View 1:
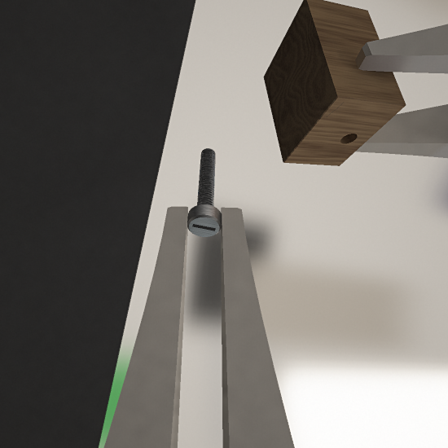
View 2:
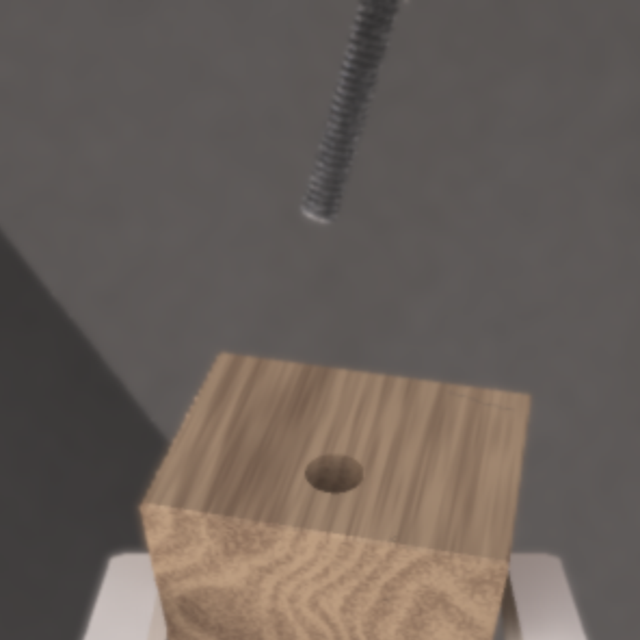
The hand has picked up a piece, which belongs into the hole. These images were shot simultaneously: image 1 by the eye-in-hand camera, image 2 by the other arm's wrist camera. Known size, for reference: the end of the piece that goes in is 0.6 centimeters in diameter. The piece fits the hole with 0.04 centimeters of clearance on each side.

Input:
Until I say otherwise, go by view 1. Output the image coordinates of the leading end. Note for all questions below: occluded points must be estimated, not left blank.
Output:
(208, 153)
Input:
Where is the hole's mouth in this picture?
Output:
(348, 138)
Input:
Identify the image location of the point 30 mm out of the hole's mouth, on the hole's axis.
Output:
(369, 203)
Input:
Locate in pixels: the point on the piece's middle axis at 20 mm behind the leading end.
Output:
(206, 188)
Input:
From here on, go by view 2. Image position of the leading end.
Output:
(318, 215)
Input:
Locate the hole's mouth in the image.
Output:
(334, 473)
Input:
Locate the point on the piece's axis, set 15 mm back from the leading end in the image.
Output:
(348, 111)
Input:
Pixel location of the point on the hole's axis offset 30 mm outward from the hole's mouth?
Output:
(337, 213)
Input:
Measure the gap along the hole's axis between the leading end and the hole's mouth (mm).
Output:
1.1 mm
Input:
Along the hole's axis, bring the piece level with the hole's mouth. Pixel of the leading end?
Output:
(318, 222)
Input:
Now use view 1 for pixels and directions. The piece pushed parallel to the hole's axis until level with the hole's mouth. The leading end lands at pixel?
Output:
(208, 151)
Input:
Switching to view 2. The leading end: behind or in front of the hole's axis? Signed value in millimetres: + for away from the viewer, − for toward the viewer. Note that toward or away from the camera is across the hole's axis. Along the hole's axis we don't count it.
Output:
58.7
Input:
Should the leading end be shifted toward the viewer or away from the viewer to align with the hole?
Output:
toward
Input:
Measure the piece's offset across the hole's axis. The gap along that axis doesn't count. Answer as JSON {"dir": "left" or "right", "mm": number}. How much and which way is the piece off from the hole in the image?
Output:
{"dir": "left", "mm": 2.1}
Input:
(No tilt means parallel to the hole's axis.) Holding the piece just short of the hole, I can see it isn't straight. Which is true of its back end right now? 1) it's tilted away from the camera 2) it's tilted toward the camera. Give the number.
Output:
1
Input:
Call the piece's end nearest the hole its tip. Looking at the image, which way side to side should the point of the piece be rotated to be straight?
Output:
Right
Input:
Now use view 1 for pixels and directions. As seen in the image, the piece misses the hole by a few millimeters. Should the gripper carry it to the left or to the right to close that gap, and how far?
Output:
To the right, 55.6 mm
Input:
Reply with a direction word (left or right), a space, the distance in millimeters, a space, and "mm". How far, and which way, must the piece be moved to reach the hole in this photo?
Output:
right 55.6 mm
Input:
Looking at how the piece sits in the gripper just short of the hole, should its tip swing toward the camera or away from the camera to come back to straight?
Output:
Its tip should swing 19.5° toward the camera.
